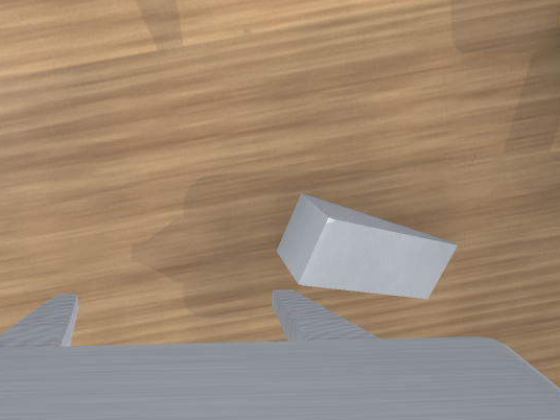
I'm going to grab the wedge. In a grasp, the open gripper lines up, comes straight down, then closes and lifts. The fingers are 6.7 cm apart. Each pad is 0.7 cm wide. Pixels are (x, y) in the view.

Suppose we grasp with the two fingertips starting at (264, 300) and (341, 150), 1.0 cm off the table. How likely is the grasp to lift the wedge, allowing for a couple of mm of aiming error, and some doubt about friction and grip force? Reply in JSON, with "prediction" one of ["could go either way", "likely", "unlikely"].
{"prediction": "likely"}
